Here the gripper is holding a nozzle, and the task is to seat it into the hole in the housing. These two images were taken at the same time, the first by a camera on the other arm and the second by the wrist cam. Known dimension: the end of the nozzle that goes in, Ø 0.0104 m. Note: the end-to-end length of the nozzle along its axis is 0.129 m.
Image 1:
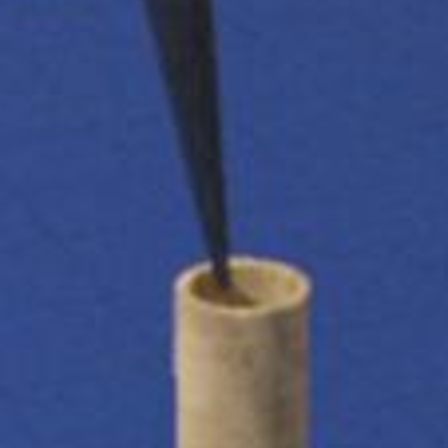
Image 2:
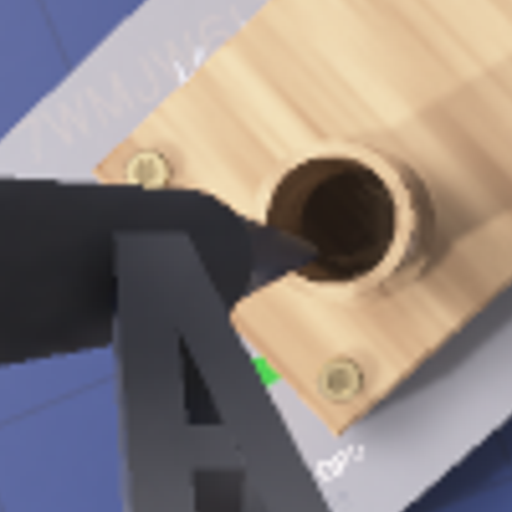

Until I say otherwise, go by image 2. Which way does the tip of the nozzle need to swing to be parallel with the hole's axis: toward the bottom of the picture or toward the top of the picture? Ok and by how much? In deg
0.6° down
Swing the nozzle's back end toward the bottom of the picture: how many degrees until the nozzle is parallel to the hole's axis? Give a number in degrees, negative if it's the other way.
-0.6
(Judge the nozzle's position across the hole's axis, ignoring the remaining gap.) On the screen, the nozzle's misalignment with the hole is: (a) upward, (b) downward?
(b) downward
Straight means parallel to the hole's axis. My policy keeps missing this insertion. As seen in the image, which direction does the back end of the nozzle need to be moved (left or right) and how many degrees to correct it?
Right, 7.8 degrees
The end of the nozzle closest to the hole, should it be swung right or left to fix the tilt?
It should be swung left.
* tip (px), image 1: (224, 288)
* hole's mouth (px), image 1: (242, 286)
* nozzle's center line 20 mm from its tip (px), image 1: (199, 136)
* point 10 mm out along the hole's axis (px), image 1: (241, 211)
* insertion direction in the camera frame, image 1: [0.01, 0.89, 0.46]
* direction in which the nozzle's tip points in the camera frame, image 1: [0.14, 0.87, 0.47]
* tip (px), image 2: (309, 252)
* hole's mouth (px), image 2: (331, 220)
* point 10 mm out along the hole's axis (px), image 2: (325, 218)
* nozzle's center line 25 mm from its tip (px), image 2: (255, 255)
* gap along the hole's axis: 1.2 mm
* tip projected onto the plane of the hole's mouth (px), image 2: (309, 251)
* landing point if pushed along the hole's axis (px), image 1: (224, 297)
